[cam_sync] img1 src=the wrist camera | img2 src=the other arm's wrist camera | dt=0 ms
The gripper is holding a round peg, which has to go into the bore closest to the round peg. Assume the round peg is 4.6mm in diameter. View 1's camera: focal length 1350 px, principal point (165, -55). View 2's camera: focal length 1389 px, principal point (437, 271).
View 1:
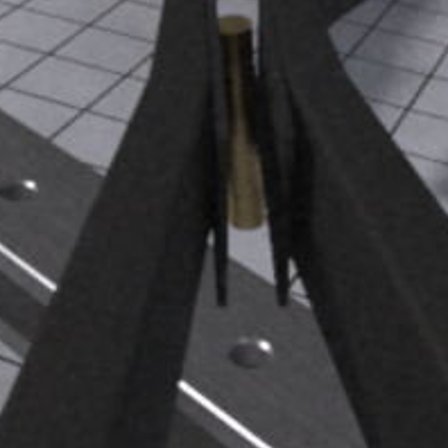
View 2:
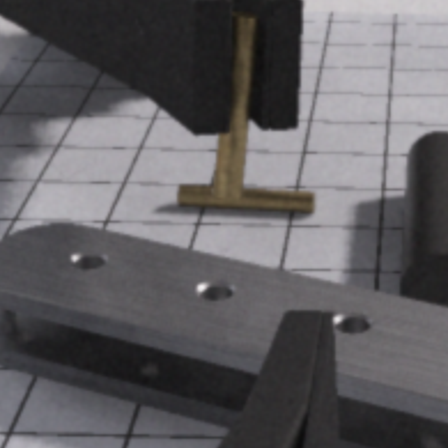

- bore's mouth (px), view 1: (249, 353)
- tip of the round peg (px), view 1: (247, 219)
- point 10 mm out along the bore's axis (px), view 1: (257, 287)
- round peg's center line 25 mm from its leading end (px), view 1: (234, 46)
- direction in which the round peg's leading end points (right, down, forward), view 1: [0.09, 0.90, 0.43]
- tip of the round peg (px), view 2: (227, 194)
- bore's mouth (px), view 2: (216, 290)
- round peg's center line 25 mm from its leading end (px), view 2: (242, 35)
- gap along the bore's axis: 18.1 mm
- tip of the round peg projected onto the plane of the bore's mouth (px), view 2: (232, 295)
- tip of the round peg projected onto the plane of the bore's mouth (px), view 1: (233, 339)
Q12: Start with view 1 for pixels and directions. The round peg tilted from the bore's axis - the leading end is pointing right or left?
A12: right
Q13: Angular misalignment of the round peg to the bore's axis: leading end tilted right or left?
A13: right
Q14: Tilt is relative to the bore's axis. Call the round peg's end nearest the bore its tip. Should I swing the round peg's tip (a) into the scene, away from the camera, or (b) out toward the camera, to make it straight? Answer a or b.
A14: b
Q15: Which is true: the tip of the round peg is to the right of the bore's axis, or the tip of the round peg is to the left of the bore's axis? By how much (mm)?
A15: left, 2.3 mm
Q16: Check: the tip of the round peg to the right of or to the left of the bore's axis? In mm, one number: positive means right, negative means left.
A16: -2.3
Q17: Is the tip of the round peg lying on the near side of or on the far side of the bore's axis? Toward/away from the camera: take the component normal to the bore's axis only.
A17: far side
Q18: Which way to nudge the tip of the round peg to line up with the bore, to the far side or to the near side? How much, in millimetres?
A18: near side, 2.2 mm
